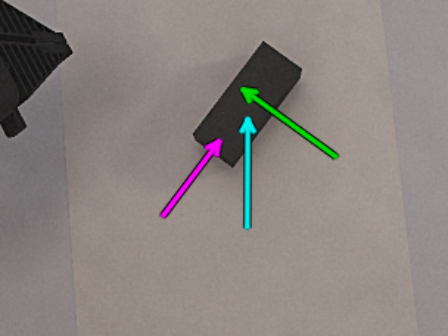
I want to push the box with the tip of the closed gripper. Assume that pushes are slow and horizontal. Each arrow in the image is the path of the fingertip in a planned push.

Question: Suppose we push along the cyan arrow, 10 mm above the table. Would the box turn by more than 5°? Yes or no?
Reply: Yes
